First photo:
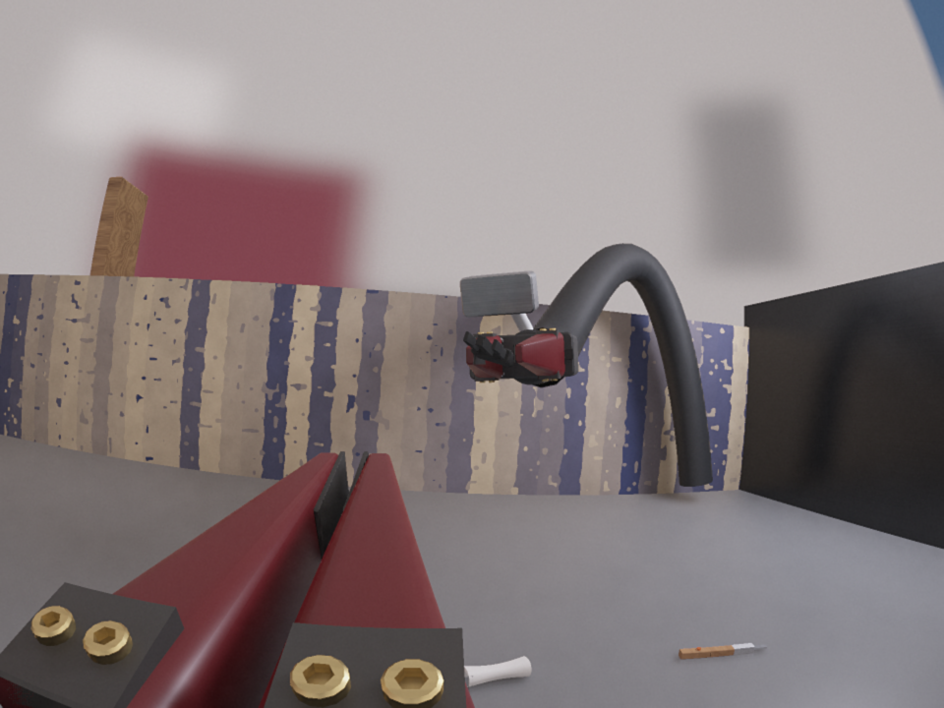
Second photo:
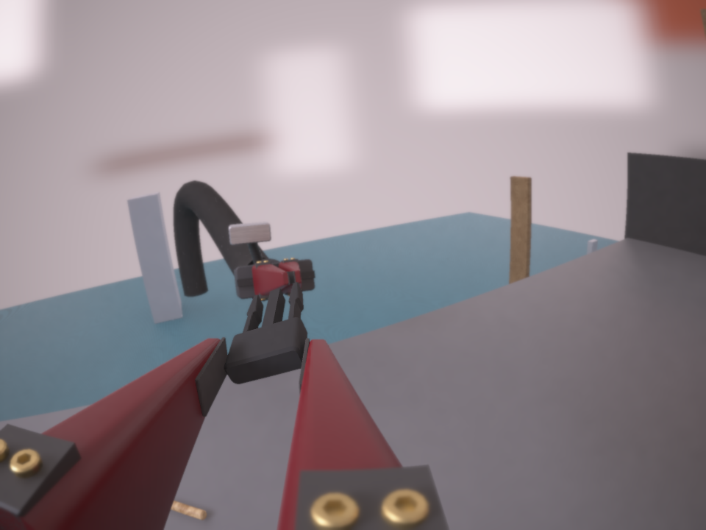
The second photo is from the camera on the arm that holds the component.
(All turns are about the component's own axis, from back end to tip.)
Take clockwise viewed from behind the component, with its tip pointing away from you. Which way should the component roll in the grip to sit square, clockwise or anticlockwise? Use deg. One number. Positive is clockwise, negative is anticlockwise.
18
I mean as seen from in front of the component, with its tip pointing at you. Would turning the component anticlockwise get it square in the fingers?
Yes
